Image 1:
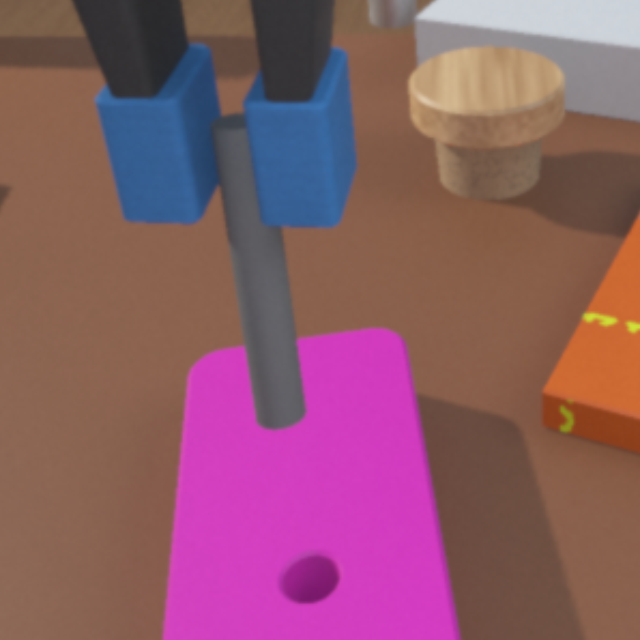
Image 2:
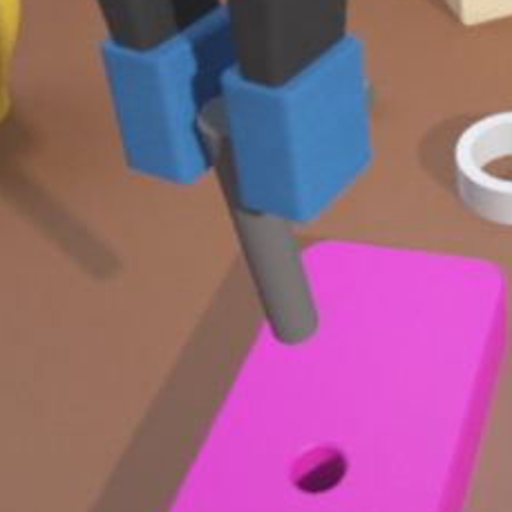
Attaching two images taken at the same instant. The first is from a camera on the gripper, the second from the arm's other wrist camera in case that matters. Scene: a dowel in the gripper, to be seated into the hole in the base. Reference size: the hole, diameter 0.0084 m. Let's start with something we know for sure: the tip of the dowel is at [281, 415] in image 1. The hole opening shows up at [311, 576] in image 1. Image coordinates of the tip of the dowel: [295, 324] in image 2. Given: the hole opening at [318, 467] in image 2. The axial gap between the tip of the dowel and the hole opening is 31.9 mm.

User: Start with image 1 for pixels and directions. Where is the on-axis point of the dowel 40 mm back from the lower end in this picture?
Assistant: [240, 130]
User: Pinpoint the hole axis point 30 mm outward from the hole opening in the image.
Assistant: [287, 423]
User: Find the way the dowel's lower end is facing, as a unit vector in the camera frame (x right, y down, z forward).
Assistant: [0.05, 0.94, 0.33]
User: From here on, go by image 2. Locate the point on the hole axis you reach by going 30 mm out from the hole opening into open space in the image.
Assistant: [292, 334]
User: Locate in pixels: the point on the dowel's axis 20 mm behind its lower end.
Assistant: [266, 233]
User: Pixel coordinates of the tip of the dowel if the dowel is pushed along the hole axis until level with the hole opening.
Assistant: [322, 466]
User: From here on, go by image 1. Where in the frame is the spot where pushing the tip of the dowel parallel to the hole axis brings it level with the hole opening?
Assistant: [306, 578]
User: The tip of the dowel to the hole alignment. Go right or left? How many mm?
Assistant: right, 0.7 mm
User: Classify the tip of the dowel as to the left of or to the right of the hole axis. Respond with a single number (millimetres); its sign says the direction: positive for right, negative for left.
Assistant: -0.7
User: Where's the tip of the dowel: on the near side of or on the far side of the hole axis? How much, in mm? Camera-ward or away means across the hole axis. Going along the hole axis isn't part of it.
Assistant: near side, 0.2 mm
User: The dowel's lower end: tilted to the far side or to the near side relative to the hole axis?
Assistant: near side
